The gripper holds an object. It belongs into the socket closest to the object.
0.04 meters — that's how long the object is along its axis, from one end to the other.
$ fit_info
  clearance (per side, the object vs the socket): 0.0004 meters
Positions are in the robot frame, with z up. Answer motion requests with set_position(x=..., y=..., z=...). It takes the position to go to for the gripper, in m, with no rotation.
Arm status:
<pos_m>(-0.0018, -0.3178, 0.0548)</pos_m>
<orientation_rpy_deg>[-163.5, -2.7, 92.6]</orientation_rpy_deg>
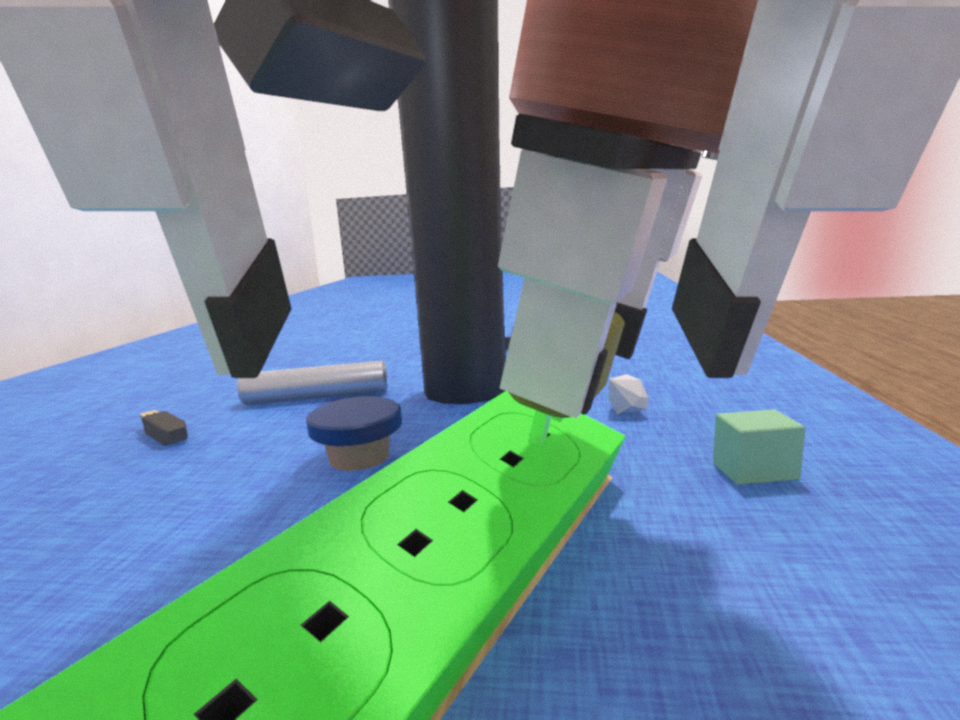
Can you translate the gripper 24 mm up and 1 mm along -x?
set_position(x=-0.0028, y=-0.3178, z=0.0788)
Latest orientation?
[-163.5, -2.7, 92.6]
